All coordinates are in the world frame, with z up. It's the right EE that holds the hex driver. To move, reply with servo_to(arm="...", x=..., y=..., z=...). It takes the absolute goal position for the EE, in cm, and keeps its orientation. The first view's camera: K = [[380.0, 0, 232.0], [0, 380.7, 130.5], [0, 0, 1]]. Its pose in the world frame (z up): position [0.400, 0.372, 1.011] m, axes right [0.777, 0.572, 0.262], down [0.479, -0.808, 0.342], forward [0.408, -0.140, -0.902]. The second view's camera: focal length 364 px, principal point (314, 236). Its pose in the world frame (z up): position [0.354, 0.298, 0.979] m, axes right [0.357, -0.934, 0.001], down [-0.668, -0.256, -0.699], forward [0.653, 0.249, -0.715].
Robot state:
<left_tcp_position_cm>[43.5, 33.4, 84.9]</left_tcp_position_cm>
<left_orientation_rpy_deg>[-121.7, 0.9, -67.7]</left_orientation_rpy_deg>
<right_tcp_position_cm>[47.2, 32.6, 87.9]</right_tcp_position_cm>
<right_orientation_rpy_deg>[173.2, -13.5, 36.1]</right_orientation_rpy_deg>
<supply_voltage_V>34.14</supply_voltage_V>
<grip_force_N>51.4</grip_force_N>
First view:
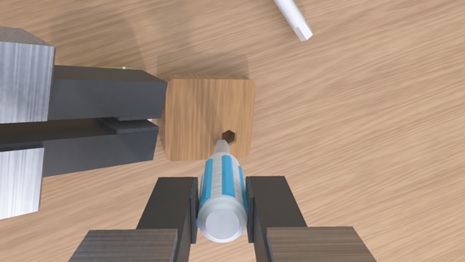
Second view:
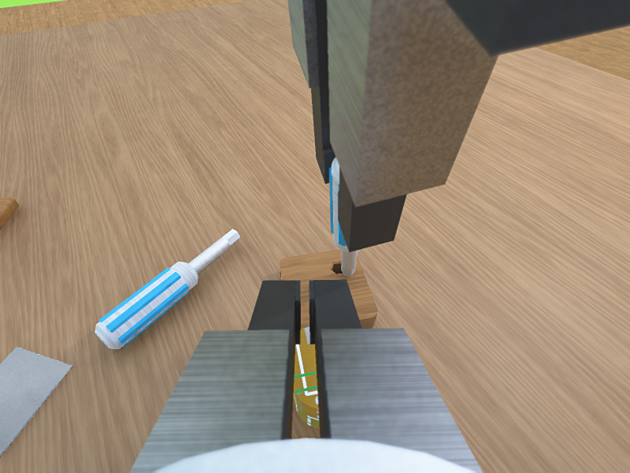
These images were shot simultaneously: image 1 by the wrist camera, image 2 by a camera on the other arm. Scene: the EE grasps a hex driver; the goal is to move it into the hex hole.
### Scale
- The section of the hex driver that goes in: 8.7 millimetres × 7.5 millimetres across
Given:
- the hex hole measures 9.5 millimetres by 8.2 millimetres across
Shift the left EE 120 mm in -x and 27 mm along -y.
servo_to(arm="left", x=31.5, y=30.7, z=84.9)
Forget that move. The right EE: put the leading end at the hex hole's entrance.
servo_to(arm="right", x=47.3, y=33.2, z=87.8)
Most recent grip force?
51.4 N
